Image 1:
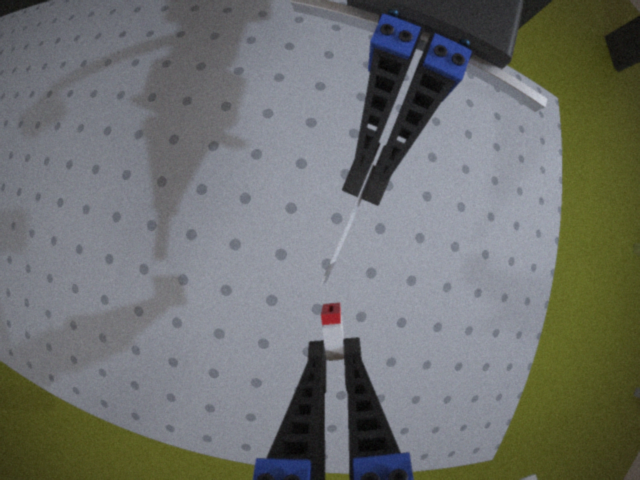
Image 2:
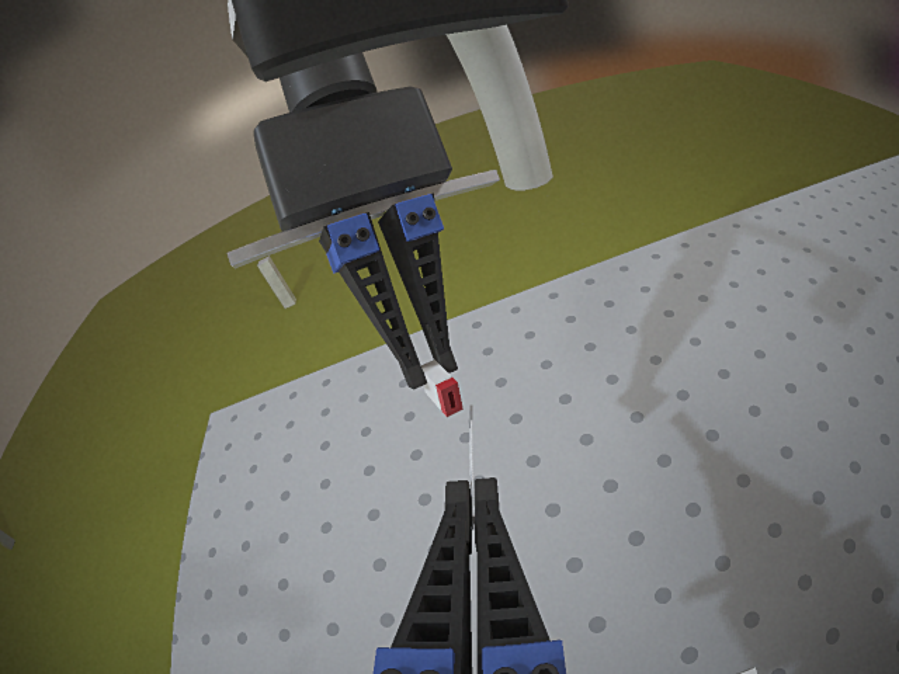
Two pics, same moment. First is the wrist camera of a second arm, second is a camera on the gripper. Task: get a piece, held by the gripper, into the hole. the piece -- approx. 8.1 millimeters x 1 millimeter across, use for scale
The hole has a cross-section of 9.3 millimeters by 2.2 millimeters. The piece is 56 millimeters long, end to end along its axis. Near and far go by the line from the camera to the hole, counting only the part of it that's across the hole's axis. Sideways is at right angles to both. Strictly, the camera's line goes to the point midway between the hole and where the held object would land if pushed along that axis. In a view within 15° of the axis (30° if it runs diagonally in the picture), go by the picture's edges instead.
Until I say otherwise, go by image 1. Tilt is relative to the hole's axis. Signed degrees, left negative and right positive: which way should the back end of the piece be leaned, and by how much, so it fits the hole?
-29°
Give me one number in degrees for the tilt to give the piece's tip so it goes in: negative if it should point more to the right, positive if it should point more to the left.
-29°
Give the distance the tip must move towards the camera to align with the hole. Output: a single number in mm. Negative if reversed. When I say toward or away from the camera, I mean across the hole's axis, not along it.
-0.6
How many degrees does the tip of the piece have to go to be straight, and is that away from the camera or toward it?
6°, toward the camera
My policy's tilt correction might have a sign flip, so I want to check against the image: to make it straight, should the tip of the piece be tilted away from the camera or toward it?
The tip should be tilted toward the camera.
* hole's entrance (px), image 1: [330, 308]
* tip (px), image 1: [323, 282]
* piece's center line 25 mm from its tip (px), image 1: [345, 231]
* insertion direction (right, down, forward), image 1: [0.12, 0.99, 0.09]
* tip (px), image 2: [470, 412]
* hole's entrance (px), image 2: [452, 400]
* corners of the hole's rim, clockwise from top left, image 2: [448, 393], [452, 391], [456, 407], [451, 409]
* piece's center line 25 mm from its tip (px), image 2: [471, 455]
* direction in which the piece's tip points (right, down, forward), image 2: [0.03, -0.48, 0.88]
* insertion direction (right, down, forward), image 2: [-0.47, -0.39, 0.79]
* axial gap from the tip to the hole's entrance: 12.7 mm
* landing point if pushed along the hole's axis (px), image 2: [455, 397]
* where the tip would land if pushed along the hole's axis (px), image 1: [326, 309]
